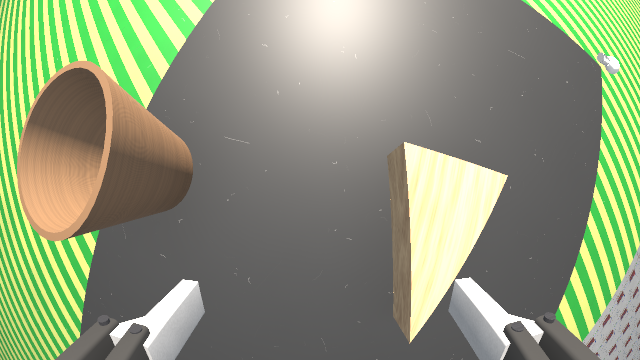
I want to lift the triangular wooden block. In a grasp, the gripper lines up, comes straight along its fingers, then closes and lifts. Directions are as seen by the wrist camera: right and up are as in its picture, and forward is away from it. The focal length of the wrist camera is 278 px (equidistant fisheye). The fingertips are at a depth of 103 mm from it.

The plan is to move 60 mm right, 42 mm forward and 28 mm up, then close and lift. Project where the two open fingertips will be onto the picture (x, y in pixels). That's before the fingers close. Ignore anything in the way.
[336, 222] and [506, 214]

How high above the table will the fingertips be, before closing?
17 mm

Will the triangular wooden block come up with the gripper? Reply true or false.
true

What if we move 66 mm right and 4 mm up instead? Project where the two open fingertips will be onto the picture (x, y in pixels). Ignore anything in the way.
[358, 295] and [556, 267]

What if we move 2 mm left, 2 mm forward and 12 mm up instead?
[195, 271] and [448, 270]

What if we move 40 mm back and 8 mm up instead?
[149, 321] and [508, 318]

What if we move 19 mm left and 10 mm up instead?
[162, 272] and [412, 279]

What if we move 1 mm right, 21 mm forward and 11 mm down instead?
[222, 301] and [433, 299]
